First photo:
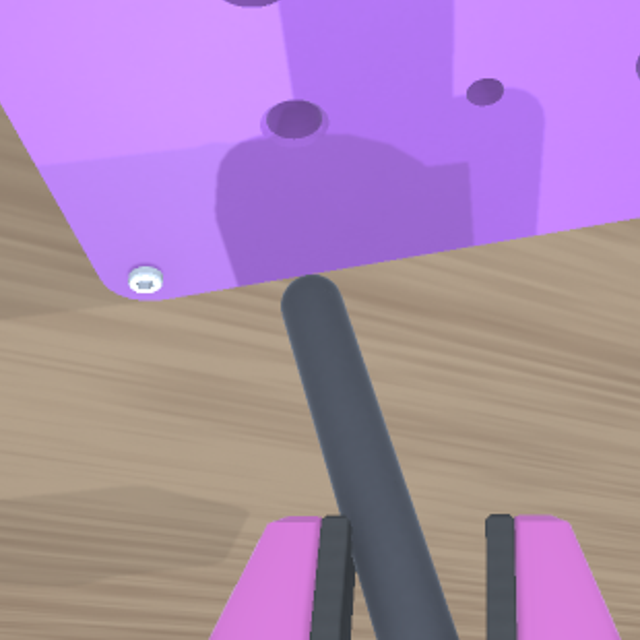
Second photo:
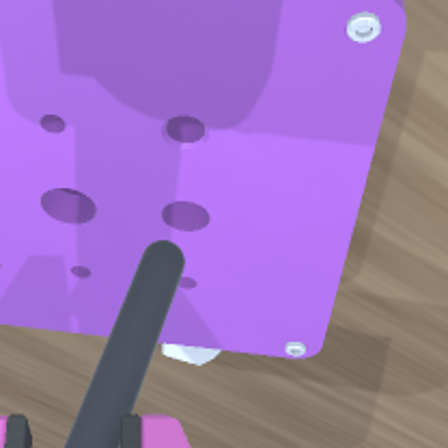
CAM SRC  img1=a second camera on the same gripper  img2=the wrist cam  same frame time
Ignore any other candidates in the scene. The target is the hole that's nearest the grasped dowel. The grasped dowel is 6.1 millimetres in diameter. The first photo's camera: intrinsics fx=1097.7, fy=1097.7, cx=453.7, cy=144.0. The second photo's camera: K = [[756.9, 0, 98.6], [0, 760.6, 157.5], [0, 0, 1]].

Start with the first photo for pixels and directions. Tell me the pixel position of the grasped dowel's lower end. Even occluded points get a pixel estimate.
(304, 282)
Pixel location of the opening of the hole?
(294, 124)
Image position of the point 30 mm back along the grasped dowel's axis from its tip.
(393, 561)
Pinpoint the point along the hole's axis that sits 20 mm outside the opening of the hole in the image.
(304, 265)
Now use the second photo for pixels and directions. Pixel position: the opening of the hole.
(184, 132)
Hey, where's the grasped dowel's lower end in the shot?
(169, 245)
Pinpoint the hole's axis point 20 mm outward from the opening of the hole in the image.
(170, 233)
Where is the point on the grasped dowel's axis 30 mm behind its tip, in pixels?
(92, 444)
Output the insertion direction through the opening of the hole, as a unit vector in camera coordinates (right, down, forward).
[0.18, -0.74, 0.65]
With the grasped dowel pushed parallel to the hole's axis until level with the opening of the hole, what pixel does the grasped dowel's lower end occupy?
(185, 132)
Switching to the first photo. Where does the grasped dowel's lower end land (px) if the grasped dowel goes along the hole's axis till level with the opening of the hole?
(294, 124)
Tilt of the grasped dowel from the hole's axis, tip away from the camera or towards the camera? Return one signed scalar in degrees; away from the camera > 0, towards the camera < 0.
2
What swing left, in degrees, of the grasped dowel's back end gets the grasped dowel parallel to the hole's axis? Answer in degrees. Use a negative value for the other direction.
11
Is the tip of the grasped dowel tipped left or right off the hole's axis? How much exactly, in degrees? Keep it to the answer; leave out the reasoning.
left, 11°
